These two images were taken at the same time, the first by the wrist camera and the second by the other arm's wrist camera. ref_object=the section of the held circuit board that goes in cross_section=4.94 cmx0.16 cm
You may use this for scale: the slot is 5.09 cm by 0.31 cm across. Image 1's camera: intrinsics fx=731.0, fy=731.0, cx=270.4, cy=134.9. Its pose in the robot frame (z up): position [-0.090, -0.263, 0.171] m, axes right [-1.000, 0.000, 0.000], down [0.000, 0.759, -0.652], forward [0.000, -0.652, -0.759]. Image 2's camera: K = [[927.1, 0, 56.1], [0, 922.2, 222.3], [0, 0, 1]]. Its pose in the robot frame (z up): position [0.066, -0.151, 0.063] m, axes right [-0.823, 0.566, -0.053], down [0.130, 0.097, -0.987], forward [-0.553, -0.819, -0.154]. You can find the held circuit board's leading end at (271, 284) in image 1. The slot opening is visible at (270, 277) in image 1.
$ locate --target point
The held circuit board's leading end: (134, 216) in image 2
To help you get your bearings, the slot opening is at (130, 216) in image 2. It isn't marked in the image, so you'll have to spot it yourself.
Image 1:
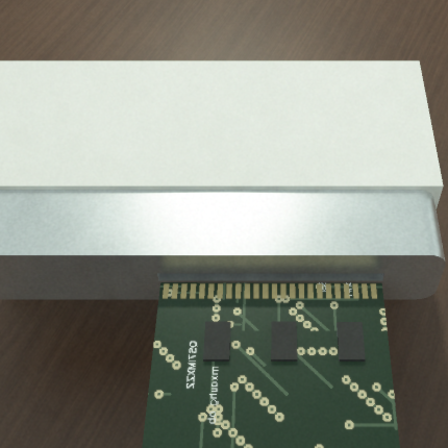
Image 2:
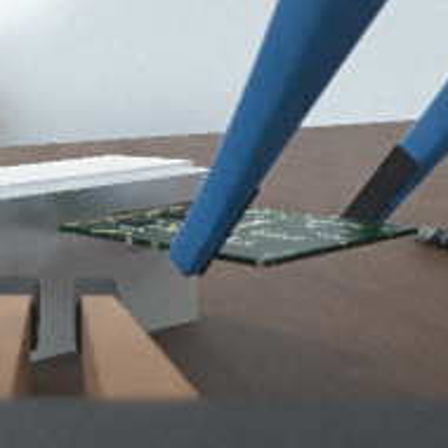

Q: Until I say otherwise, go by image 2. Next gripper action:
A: It's lined up and straight, so guide it straight in.
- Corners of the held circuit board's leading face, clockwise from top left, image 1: (163, 282), (379, 282), (378, 286), (163, 285)
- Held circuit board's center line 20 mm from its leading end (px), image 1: (271, 370)
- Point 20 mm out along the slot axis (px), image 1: (270, 362)
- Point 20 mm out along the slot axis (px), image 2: (179, 223)
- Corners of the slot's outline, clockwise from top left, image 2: (52, 222), (198, 199), (199, 210), (53, 234)
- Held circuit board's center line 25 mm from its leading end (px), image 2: (198, 225)
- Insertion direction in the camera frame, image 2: [-0.57, -0.10, 0.82]
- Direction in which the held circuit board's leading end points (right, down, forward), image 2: [-0.56, -0.10, 0.82]
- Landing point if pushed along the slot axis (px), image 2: (130, 215)
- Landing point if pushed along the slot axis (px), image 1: (271, 276)

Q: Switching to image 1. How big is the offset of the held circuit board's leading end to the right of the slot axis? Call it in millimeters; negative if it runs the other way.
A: 0

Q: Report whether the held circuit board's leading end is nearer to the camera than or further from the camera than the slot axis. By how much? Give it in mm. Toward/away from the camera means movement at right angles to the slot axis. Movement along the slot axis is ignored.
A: 0 mm
